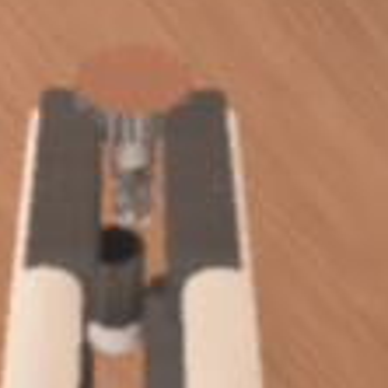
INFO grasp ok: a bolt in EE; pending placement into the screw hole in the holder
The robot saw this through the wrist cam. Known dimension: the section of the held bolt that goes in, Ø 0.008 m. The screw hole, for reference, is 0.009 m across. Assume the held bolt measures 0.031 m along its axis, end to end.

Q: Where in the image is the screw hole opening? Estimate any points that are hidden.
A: [114, 245]

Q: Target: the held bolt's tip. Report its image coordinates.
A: [132, 211]

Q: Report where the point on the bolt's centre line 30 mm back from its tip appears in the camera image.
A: [133, 80]

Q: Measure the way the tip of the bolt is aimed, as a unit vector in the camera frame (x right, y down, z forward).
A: [-0.01, 0.77, 0.64]

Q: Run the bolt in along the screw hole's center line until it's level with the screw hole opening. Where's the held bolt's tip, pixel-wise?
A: [132, 237]

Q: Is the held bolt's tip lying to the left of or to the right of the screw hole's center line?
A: right

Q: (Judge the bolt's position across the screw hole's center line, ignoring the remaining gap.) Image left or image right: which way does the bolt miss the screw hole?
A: Image right

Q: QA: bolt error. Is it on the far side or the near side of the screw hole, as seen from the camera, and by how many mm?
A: Far side, 2 mm

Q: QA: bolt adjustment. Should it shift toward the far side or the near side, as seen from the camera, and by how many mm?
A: Near side, 2 mm
